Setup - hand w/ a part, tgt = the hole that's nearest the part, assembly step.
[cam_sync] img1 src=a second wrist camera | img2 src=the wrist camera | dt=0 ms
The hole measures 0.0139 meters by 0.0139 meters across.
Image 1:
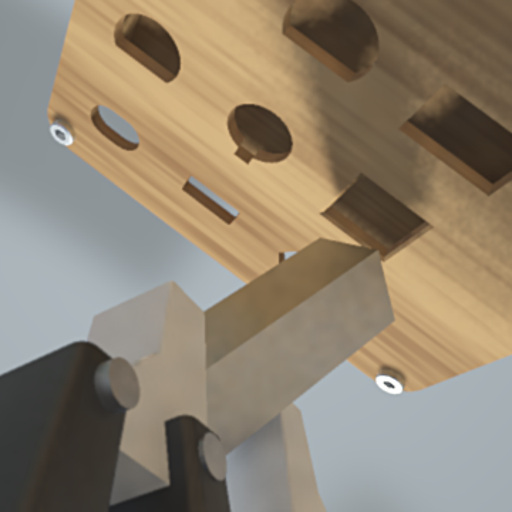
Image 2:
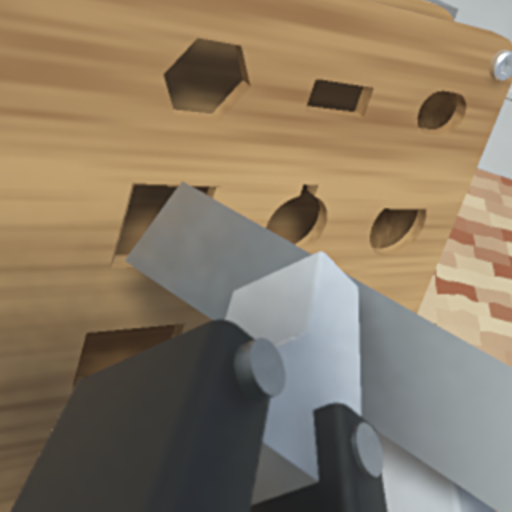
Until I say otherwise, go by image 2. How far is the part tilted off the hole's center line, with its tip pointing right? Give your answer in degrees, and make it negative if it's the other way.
-18.3
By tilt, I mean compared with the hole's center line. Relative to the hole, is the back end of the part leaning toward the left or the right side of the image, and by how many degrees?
Toward the right side, 18.3 degrees
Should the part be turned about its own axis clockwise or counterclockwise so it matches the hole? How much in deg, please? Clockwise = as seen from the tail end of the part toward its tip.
counterclockwise, 34.8°
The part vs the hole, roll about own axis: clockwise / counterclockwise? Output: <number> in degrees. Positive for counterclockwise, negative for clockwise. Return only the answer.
-34.8
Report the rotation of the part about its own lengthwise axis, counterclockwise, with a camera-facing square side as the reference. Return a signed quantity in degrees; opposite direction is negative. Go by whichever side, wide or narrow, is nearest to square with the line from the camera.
-2.8
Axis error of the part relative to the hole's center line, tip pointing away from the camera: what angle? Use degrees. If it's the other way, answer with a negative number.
-12.2
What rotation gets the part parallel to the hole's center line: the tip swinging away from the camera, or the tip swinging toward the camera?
away
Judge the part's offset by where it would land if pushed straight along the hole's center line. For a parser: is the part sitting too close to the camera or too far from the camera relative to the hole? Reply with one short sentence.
It is too close to the camera.
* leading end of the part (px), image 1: (356, 277)
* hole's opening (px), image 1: (373, 219)
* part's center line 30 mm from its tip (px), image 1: (222, 373)
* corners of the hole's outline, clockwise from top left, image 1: (322, 213), (362, 176), (429, 226), (383, 259)
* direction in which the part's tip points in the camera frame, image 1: [0.77, -0.38, 0.51]
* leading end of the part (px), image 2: (176, 236)
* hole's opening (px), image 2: (166, 226)
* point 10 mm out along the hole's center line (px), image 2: (190, 260)
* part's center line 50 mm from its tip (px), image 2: (479, 424)
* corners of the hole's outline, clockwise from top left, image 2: (135, 186), (217, 189), (195, 262), (113, 265)
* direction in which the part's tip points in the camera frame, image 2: [-0.81, -0.36, 0.45]
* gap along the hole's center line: 9.5 mm
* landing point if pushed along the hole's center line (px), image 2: (154, 204)
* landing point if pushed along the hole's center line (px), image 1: (375, 239)
